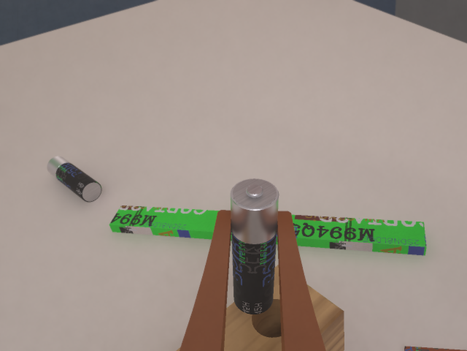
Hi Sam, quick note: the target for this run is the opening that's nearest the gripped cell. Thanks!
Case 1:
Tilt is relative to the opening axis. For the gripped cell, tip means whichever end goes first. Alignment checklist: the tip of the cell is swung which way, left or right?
left
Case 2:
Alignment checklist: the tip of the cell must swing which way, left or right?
right
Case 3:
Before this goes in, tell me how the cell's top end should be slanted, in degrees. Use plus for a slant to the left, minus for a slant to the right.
+8°
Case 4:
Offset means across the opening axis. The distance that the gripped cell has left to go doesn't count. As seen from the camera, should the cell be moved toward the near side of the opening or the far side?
near
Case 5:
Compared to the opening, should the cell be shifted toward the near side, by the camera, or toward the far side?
Toward the near side, 2.8 mm.
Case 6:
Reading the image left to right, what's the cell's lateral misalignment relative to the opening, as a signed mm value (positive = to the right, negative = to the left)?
-5.8 mm
